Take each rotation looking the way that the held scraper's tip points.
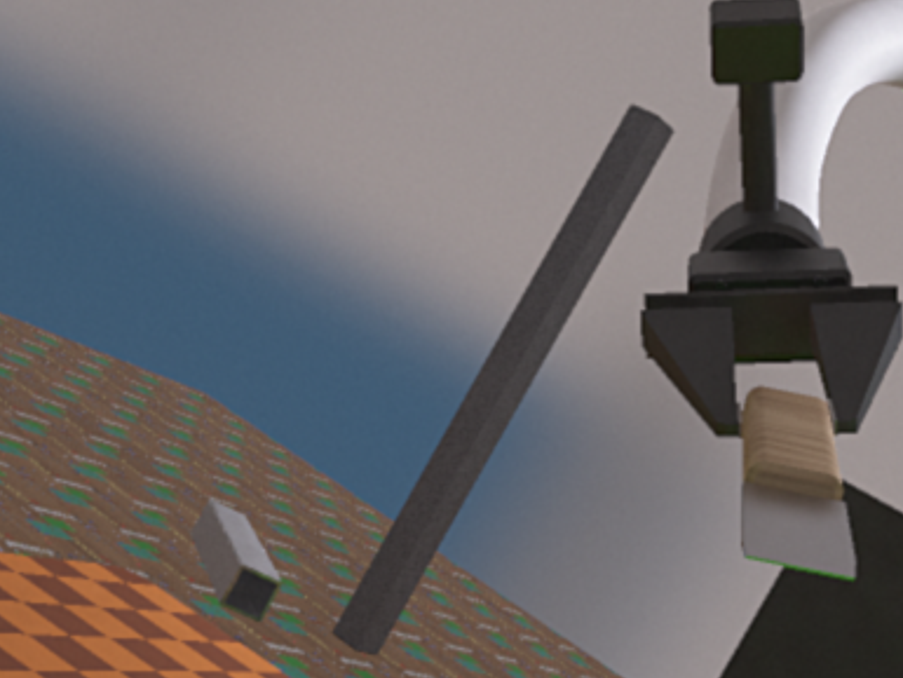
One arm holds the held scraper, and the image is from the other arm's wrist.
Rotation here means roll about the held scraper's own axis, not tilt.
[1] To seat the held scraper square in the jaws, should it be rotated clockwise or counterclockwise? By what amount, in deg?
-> 13° clockwise
